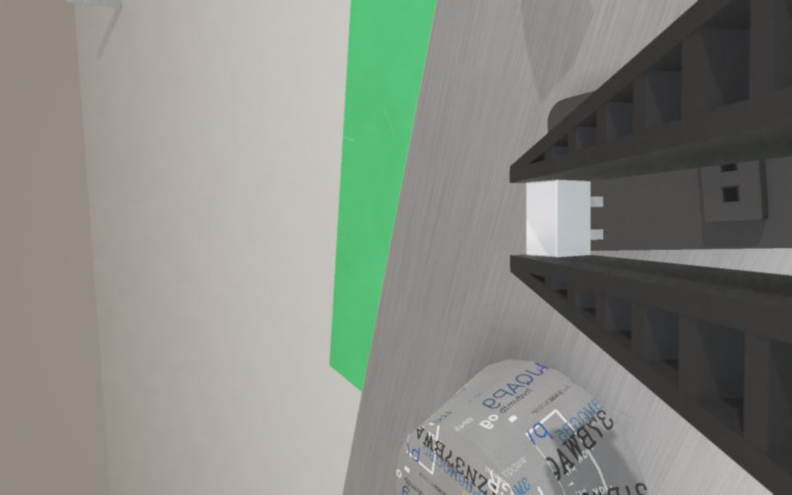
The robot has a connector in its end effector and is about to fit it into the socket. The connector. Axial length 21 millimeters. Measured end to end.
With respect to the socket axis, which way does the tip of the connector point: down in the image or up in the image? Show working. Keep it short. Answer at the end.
Tip at (598, 218)
20 mm back along its center line: (544, 218)
If it were straight, that would be at (548, 226)
The difference has a component of 7.7 px up in the image
At about 4.39 px/mm, that's 7.7 / 4.39 = 1.8 mm
Its tail end leans asin(1.8 / 20) = 5° that way, so its tip points down in the image
So: down

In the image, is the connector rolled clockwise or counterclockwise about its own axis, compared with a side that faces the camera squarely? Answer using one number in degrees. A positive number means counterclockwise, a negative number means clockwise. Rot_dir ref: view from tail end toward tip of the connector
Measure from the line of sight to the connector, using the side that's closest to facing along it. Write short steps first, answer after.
Across its tip, its midline runs from (598, 239) to (599, 197)
Square to the camera, that would run from (598, 239) to (599, 197)
So it's rolled about 0°
So: 0

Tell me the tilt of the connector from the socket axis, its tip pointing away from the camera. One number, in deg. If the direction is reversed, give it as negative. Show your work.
Tip at (598, 218)
20 mm back along its center line: (544, 218)
If it were straight, that would be at (548, 226)
The difference has a component of 3.8 px away from the camera
At about 3.6 px/mm, that's 3.8 / 3.6 = 1.1 mm
Its tail end leans asin(1.1 / 20) = 3° that way, so its tip points towards the camera
So: -3

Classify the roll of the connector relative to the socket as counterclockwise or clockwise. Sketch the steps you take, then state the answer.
Across its tip, its midline runs from (598, 239) to (599, 197)
Matched to the socket, that would run from (599, 239) to (598, 197)
So it's rolled about 2° clockwise
So: clockwise

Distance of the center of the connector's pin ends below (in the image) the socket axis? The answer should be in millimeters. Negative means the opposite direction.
5.2

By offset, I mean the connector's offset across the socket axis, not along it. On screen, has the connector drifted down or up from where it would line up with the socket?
Down

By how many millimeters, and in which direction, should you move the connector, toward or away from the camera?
17.1 mm toward the camera

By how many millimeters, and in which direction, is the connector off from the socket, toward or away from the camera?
17.1 mm away from the camera
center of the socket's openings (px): (728, 179)
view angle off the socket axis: 22°
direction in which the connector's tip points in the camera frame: [0.82, -0.04, 0.57]
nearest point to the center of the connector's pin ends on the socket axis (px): (663, 186)
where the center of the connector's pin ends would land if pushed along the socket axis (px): (666, 207)
